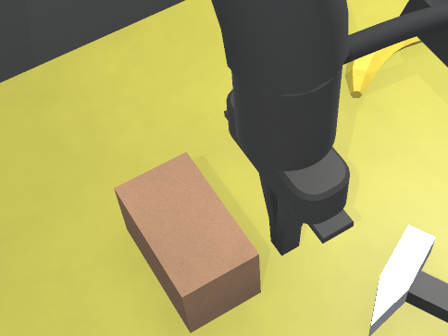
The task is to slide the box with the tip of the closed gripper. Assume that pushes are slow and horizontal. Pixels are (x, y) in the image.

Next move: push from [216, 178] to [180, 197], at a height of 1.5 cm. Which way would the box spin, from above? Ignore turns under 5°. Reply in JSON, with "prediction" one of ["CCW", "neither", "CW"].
{"prediction": "CCW"}
